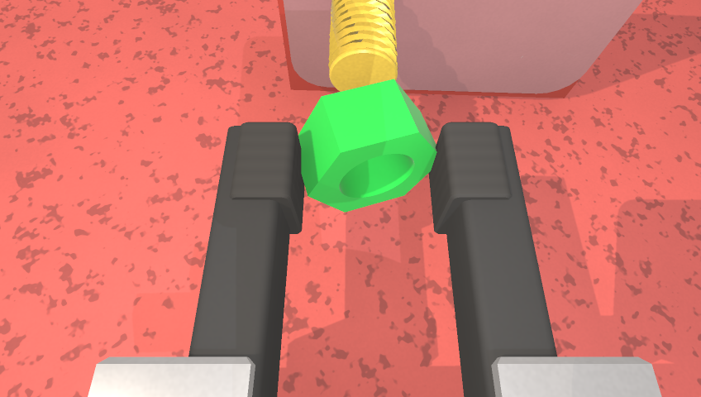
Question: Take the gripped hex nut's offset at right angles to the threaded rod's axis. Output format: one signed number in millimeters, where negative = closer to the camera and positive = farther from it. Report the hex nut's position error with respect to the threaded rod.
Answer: 4.1

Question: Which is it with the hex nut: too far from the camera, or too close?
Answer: Too far from the camera, 4.1 mm.

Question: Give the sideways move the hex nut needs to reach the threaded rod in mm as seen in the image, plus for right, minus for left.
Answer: +1.3 mm

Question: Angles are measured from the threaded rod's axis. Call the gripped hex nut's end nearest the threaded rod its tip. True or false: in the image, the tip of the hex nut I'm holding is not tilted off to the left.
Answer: False

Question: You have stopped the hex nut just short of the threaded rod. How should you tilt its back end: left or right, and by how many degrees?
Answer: Left, 17°

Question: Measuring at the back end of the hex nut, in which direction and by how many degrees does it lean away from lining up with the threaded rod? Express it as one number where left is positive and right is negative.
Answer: -17°
